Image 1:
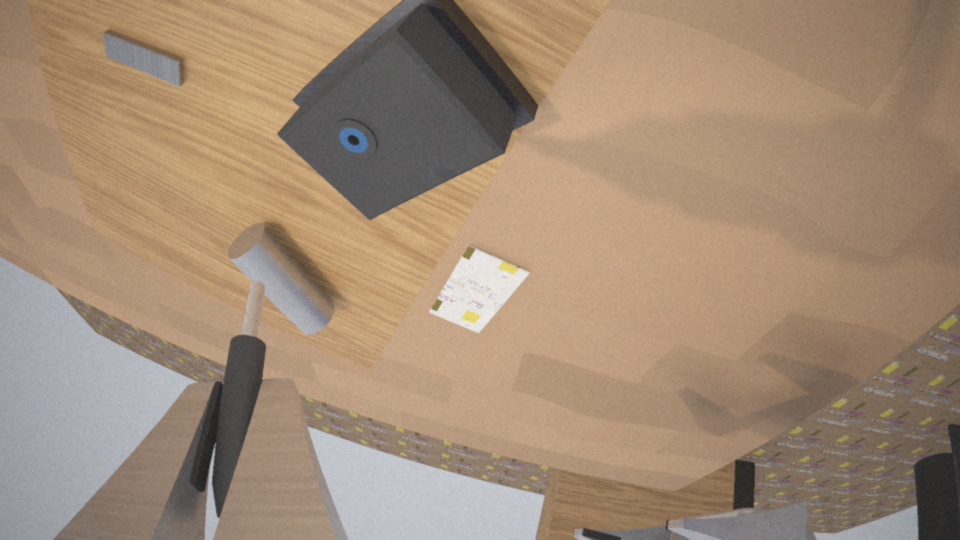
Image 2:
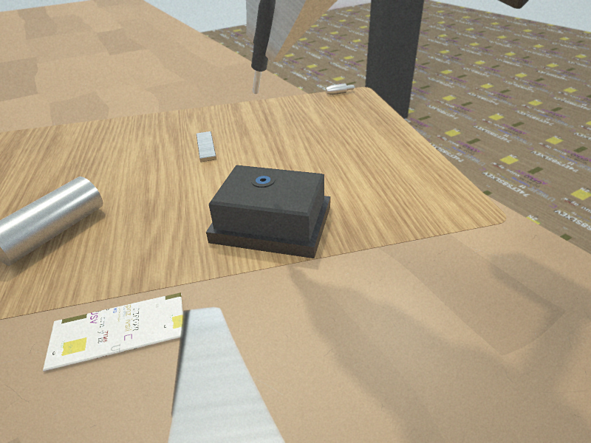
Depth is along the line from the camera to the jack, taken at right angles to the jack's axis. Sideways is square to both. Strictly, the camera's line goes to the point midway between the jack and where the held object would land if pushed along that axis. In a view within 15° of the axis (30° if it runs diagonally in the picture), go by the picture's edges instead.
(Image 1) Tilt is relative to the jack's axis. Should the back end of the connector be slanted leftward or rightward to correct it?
It should be slanted leftward.
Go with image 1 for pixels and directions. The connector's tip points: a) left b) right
a
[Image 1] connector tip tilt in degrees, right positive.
-16
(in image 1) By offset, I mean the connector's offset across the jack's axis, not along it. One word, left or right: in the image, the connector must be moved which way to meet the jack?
right
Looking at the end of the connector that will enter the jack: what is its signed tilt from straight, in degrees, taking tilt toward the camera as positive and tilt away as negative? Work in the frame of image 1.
-14°
